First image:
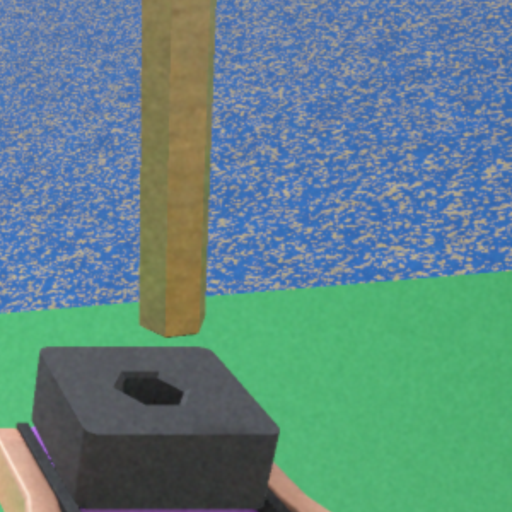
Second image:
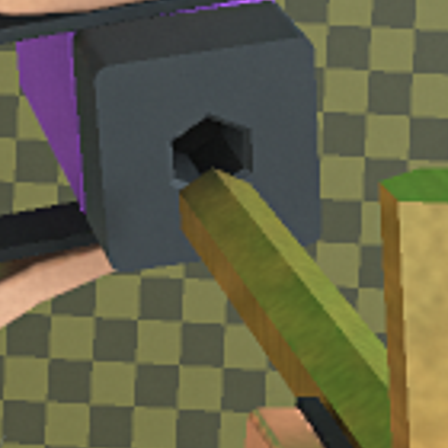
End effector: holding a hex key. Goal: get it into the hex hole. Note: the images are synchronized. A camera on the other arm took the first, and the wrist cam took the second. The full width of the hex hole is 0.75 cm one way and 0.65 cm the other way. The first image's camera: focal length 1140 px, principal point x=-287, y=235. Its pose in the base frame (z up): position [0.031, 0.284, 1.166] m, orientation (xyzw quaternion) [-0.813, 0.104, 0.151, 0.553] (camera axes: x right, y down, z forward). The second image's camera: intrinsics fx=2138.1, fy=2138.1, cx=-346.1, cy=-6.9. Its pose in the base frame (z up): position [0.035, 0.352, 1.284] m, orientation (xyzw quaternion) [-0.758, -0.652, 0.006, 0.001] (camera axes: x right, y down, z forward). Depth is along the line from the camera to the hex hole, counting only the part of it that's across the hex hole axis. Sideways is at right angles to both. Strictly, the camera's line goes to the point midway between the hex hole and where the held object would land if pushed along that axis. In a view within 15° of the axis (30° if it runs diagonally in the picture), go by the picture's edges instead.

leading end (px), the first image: x=171, y=324
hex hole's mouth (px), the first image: x=152, y=387
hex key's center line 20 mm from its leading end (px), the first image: x=175, y=153
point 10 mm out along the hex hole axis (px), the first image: x=165, y=308
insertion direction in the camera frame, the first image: [0.00, 0.93, 0.38]
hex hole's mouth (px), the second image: x=210, y=157
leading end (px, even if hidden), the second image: x=214, y=205
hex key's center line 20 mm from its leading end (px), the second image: x=274, y=285
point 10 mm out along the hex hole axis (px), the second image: x=242, y=205
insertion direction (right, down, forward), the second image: [-0.04, -0.35, 0.94]
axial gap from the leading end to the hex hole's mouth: 0.0091 m
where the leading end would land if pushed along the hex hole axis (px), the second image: x=186, y=160
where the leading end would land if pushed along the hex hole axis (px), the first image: x=159, y=397

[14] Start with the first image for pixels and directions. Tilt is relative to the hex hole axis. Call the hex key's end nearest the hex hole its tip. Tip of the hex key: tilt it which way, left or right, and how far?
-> 7° to the left

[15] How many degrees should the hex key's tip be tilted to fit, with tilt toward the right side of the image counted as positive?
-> -7°

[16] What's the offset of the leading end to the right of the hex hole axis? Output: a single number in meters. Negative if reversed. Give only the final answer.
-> 0.0009

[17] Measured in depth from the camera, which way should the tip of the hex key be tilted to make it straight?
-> Toward the camera

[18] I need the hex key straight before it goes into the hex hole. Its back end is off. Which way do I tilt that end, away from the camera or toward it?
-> Away from the camera.

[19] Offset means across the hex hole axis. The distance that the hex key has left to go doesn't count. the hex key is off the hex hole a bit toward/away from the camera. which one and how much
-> toward, 2.0 mm

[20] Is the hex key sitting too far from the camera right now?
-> No

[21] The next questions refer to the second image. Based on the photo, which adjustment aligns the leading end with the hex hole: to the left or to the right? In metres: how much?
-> right, 0.0022 m

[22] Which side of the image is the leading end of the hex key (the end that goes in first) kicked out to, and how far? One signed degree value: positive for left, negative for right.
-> -3°
